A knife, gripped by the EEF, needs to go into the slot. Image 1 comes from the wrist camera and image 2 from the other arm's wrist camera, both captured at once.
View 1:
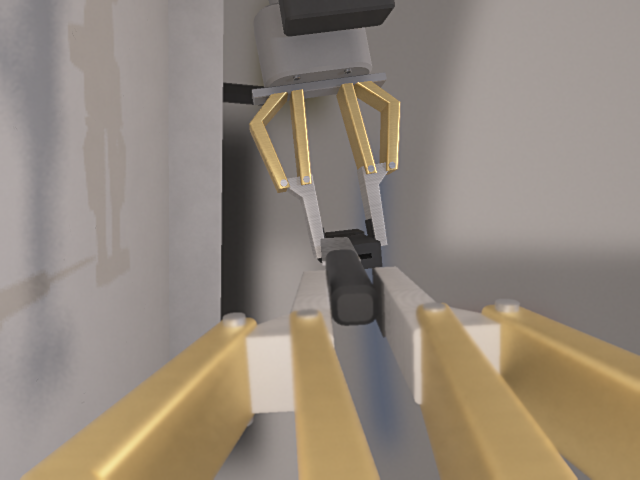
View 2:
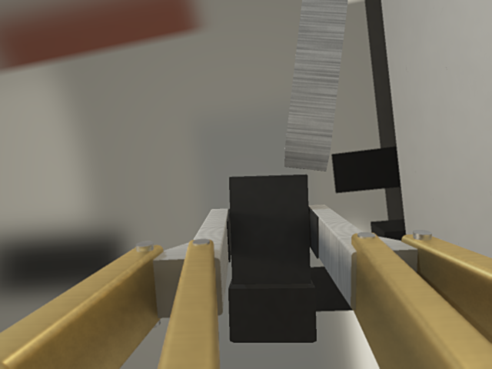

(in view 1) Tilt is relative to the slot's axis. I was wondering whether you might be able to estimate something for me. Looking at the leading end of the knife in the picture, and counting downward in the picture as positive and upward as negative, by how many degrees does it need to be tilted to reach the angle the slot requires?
+2°

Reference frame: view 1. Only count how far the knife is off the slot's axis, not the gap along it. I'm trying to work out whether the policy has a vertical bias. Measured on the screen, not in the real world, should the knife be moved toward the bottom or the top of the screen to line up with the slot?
Bottom

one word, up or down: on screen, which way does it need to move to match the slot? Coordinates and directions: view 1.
down

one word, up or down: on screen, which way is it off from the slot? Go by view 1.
up

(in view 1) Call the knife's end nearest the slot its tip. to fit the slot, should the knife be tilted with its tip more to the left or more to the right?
left

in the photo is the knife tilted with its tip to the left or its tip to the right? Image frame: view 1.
right

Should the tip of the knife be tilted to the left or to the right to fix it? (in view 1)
The tip should be tilted to the left.

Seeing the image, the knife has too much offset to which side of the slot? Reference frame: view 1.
The left

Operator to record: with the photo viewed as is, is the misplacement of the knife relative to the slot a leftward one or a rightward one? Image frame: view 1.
Leftward

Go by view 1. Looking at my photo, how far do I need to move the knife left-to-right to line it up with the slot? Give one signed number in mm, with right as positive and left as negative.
+15.6 mm
